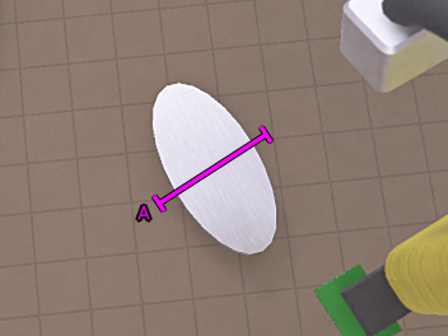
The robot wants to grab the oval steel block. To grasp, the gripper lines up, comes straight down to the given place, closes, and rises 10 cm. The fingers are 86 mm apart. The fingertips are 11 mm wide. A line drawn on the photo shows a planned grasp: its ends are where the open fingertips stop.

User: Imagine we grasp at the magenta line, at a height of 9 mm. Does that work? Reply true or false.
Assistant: true
